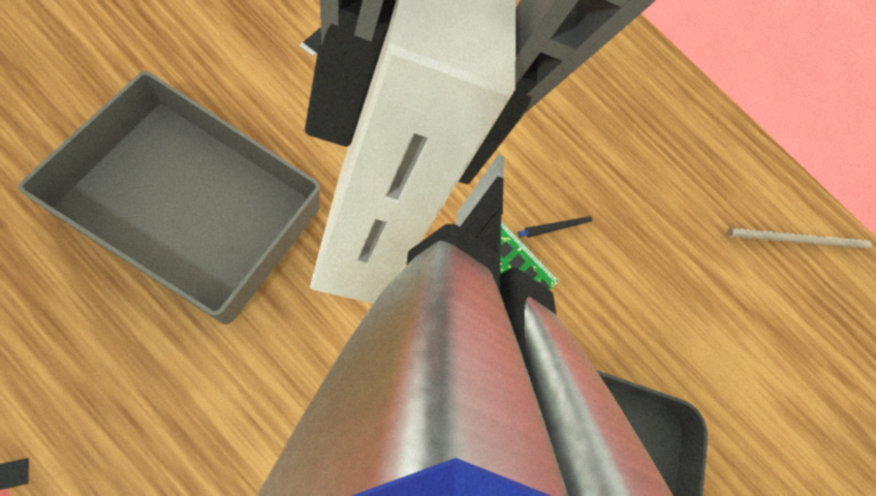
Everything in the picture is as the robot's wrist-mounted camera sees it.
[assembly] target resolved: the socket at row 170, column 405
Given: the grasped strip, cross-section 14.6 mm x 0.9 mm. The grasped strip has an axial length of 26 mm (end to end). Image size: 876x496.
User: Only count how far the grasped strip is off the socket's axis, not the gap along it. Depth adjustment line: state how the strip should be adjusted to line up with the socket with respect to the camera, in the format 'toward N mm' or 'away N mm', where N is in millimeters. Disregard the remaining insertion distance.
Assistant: away 2 mm

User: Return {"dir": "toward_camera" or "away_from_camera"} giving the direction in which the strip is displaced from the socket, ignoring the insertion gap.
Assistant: {"dir": "toward_camera"}

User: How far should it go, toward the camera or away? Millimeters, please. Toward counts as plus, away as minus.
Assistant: -2 mm

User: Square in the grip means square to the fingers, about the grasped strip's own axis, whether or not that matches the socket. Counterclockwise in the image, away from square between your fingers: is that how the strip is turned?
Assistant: Yes

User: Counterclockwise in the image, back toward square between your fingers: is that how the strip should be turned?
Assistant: No

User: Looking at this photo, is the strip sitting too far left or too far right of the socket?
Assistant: It's sitting too far right.

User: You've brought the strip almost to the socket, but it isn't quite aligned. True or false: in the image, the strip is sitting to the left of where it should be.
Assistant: False
